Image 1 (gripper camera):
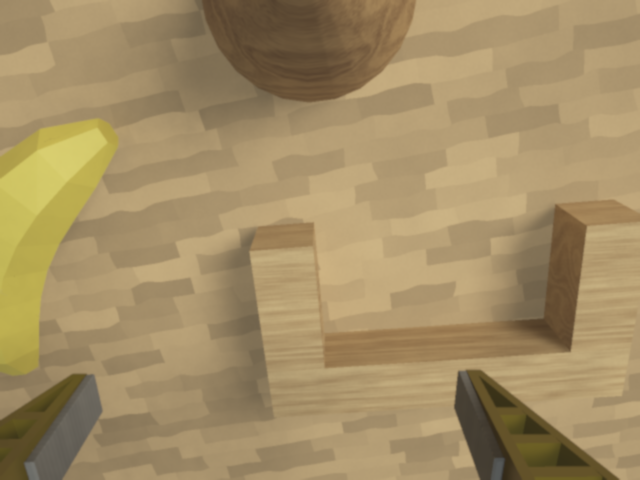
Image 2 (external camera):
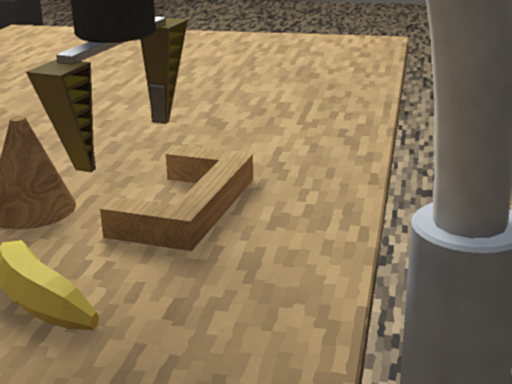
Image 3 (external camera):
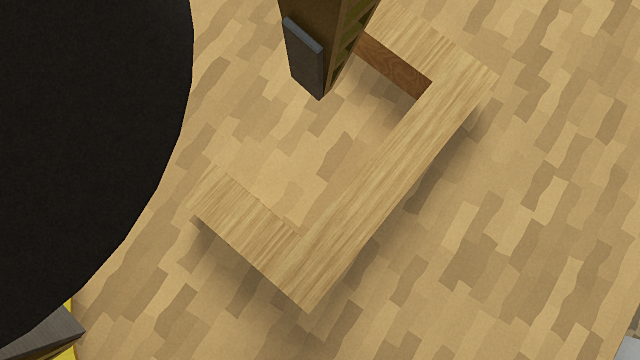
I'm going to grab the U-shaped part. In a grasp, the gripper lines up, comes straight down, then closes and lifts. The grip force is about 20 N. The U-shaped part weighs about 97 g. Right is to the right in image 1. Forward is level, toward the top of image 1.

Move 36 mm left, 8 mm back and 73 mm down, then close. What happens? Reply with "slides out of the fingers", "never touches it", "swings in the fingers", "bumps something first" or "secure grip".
secure grip

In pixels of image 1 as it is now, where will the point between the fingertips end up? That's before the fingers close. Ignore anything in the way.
(209, 294)

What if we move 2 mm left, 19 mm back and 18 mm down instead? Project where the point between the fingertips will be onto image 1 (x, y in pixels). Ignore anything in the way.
(277, 399)

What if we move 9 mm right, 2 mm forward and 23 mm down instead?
(308, 339)
